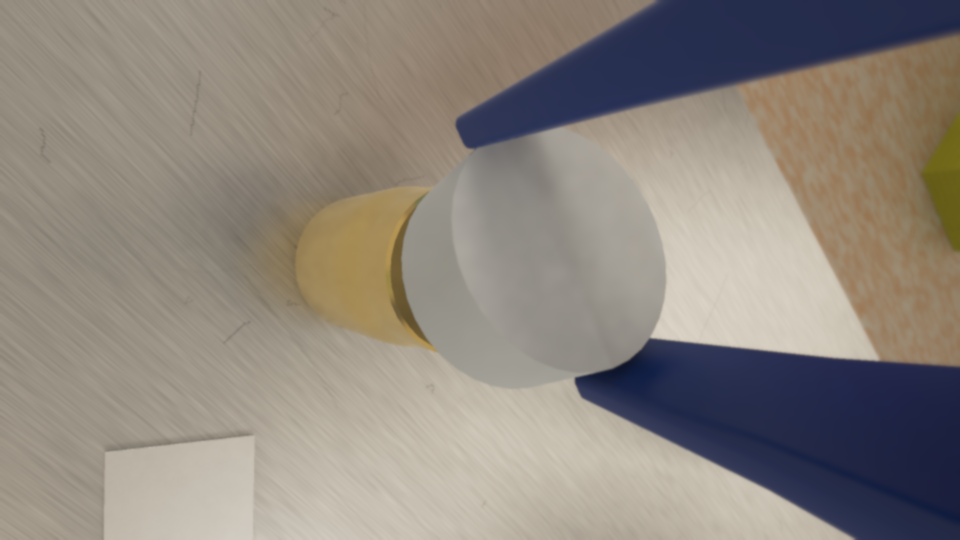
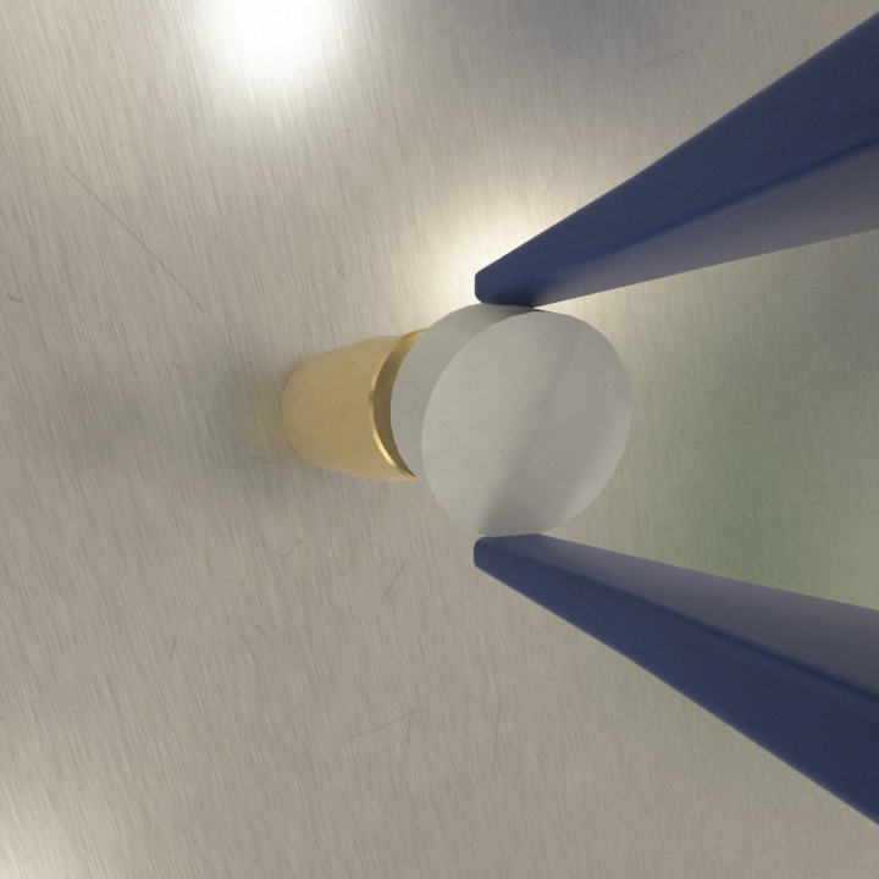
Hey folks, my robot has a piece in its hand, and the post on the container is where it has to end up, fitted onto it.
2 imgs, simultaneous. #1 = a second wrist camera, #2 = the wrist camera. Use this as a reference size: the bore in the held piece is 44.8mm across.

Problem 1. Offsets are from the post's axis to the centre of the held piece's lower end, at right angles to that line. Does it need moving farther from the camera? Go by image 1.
Yes.

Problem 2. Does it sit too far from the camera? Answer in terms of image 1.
No.

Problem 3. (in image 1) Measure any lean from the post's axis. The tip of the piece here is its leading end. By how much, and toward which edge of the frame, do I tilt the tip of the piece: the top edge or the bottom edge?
18° toward the top edge

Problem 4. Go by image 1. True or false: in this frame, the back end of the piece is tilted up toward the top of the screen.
True

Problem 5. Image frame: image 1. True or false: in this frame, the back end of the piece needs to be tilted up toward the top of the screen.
False

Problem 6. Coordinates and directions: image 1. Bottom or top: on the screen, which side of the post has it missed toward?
bottom

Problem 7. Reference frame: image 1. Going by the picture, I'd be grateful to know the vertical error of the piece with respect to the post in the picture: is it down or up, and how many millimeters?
Down, 0.8 mm
